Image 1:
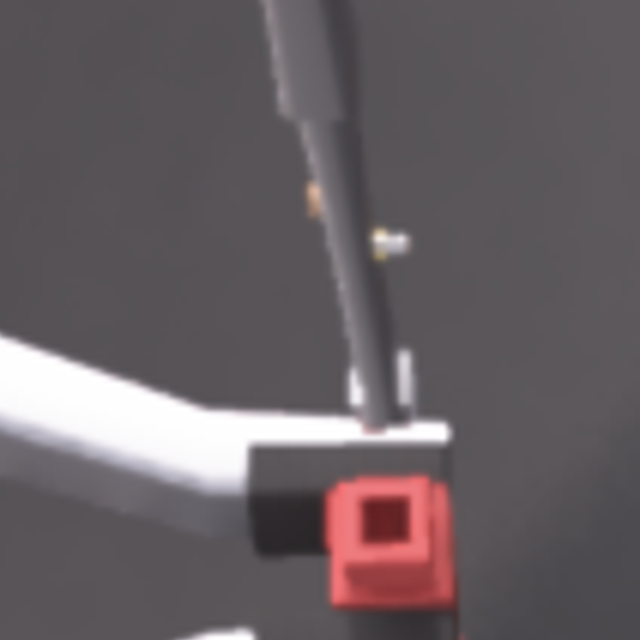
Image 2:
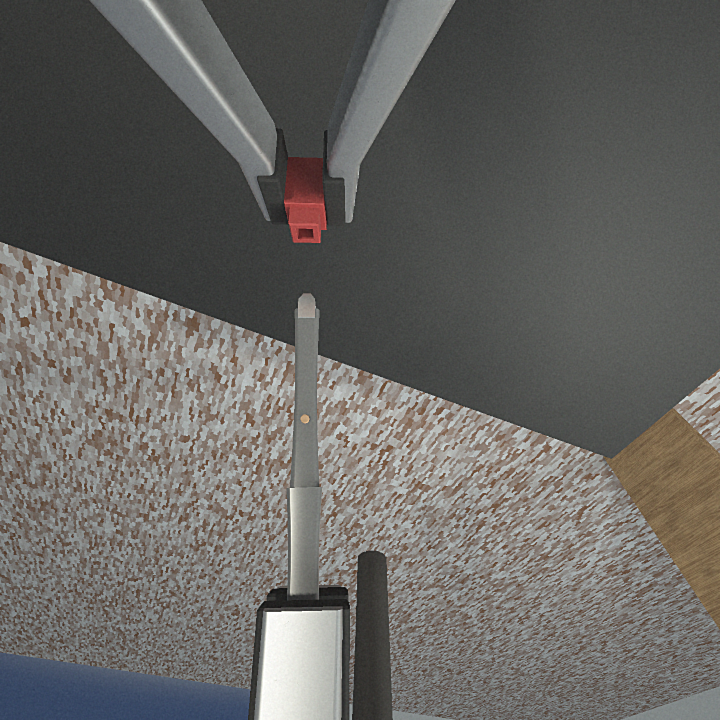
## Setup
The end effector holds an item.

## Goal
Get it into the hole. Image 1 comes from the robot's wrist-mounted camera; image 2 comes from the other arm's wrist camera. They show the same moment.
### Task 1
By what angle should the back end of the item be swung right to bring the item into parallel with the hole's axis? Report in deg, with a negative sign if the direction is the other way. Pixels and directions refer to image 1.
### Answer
0

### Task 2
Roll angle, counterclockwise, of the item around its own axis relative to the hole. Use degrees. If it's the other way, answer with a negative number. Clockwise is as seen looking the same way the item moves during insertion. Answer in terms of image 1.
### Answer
-2

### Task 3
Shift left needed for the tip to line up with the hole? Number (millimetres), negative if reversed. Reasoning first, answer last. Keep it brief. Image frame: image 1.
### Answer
Tip at (389, 421), hole at (385, 520)
Gap along the axis ≈ 19.2 mm
Pushed straight in, it lands at (405, 505)
Its miss has a component of 22.5 px right
Scale that way ≈ 10.78 px/mm
Offset = 22.5 / 10.78 = 2.1 mm
So: 2.1

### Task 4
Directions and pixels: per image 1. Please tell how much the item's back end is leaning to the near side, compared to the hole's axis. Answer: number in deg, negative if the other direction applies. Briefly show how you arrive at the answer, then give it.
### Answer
If it were straight, the item would be seen about 24° from end-on
It's seen about 26° from end-on
Its back end leans 26 - 24 = 2° to the far side, so its tip points to the near side
So: -2

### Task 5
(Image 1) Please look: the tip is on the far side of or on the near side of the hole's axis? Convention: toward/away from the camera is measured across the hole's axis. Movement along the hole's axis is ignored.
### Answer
Far side

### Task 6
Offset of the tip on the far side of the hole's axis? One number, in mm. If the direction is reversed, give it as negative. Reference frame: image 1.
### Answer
1.1
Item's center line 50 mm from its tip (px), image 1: (322, 76)
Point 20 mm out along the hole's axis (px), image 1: (366, 435)
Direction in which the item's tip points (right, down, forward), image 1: [0.00, 0.29, 0.96]
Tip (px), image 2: (307, 295)
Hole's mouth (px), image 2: (305, 234)
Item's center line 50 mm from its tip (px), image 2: (304, 481)
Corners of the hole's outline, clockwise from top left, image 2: (295, 228), (312, 229), (313, 239), (297, 239)
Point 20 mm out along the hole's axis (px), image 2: (301, 293)
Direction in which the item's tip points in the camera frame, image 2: [-0.04, -0.94, 0.35]
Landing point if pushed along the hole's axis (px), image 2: (310, 238)

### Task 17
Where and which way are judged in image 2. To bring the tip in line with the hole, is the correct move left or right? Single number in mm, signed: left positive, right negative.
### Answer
1.7
